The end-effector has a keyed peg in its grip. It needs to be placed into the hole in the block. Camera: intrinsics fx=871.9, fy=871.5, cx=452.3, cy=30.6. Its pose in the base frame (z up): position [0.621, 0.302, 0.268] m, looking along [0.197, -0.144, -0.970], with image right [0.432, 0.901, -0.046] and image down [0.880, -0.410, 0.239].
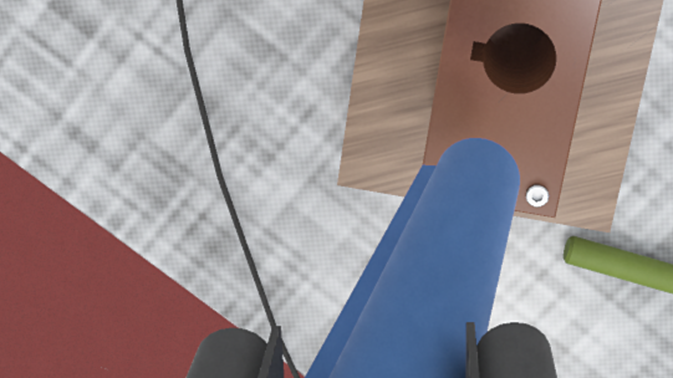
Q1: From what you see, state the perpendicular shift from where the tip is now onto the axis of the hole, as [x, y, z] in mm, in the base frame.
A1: [-9.8, 14.4, 0.0]
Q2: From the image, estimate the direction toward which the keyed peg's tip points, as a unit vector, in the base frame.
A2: [0.09, 0.08, -0.99]
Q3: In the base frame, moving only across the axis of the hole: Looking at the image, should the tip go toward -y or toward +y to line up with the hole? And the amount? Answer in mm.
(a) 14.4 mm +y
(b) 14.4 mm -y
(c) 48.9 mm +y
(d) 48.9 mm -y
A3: a
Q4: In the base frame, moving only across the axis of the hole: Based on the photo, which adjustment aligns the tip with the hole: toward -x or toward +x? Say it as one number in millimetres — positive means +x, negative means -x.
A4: -9.8
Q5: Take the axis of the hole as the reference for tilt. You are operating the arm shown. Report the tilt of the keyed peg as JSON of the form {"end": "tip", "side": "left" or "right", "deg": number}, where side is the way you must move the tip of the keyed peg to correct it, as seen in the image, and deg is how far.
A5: {"end": "tip", "side": "left", "deg": 6}
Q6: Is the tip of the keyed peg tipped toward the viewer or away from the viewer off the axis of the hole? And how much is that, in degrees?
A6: 3 degrees away
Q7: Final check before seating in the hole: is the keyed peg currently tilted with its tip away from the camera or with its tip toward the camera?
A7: It is tilted with its tip 3° away from the camera.
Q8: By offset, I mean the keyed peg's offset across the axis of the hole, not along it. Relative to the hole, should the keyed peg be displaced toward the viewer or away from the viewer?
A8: Toward the viewer
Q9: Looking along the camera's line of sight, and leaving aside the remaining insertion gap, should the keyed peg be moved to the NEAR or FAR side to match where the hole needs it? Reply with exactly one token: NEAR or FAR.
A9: NEAR
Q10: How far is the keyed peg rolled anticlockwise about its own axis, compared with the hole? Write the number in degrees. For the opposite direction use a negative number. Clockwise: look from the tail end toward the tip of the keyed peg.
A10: 10
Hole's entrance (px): [519, 58]
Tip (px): [478, 177]
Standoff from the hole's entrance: 33.0 mm
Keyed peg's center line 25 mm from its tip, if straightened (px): [475, 236]
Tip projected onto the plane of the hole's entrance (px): [480, 120]
